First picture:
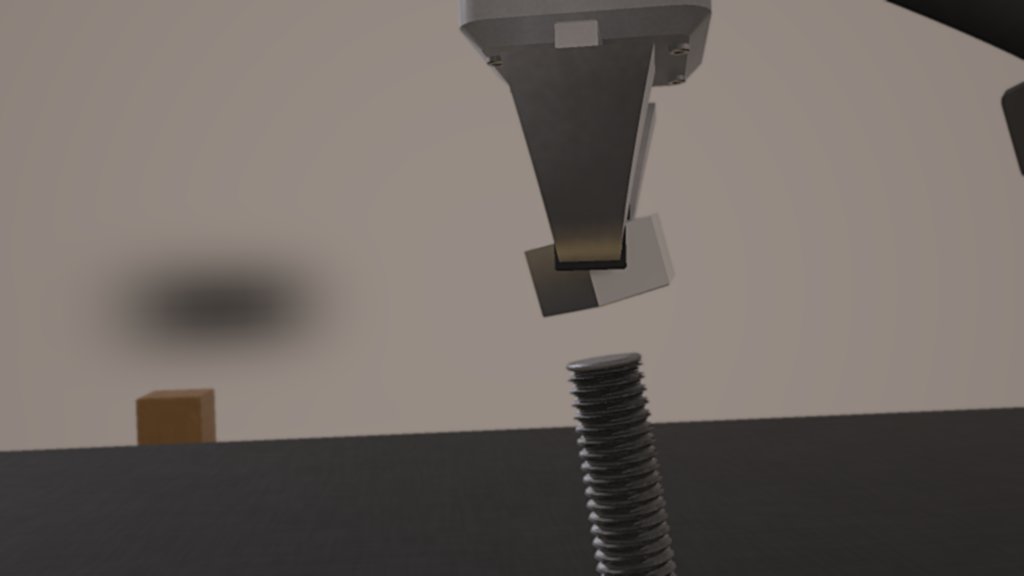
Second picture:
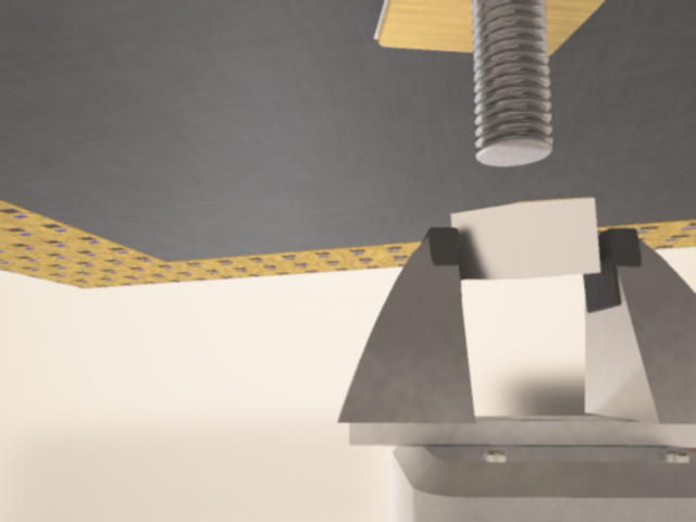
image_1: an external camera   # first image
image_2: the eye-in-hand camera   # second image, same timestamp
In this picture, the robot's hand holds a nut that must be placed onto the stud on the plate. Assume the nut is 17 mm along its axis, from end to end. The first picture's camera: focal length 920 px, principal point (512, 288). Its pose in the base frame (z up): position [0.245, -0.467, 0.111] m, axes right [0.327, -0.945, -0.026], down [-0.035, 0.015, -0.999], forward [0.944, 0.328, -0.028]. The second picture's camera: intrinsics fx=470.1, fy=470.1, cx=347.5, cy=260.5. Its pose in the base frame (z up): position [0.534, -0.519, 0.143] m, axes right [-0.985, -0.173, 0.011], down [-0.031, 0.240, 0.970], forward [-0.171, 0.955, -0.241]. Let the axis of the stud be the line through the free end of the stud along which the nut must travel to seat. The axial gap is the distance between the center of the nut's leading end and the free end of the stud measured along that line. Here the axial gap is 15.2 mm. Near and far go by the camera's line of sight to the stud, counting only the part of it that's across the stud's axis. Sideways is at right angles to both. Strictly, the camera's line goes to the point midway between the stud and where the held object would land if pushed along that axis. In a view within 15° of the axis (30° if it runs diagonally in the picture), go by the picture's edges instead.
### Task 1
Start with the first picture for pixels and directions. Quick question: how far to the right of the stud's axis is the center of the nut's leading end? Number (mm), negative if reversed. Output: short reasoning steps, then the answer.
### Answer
Leading end at (610, 296), stud at (603, 358)
Gap along the axis ≈ 15.2 mm
Pushed straight on, it lands at (620, 356)
Its miss has a component of 17.3 px to the right
Scale that way ≈ 4.0 px/mm
Offset = 17.3 / 4.0 = 4.3 mm
=> 4.3
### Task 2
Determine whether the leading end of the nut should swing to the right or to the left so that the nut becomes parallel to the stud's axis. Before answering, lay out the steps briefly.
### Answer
Leading end at (610, 296)
10 mm back along its center line: (599, 258)
If it were straight, that would be at (604, 257)
The difference has a component of 4.8 px to the left
At about 4.01 px/mm, that's 4.8 / 4.01 = 1.2 mm
Its back end leans asin(1.2 / 10) = 7° that way, so its leading end points to the right
=> Left
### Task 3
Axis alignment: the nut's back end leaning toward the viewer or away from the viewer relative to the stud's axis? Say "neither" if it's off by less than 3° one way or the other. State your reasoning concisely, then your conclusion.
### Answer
If it were straight, the nut would be seen about 89° from end-on
It's seen about 84° from end-on
Its back end leans 89 - 84 = 5° toward the viewer, so its leading end points away from the viewer
=> Toward
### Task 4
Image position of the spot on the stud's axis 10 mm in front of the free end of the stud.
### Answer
(596, 319)
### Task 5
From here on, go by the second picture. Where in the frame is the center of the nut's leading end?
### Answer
(520, 207)
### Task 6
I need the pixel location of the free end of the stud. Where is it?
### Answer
(513, 155)
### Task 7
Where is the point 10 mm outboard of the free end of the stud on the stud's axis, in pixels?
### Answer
(514, 192)
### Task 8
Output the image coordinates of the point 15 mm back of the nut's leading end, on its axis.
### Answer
(525, 266)
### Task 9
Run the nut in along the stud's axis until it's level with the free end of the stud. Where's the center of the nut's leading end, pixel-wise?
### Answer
(518, 150)
